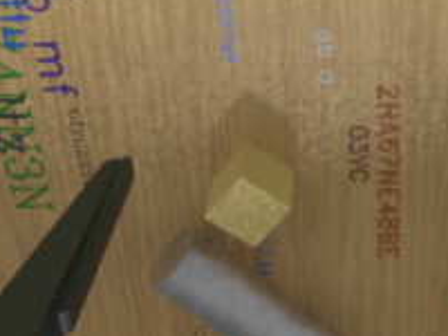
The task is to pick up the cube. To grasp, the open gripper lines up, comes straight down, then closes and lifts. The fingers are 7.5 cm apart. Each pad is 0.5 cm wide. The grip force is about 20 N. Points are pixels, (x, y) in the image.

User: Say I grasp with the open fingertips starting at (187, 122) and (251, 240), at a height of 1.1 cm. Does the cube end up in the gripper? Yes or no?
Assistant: No
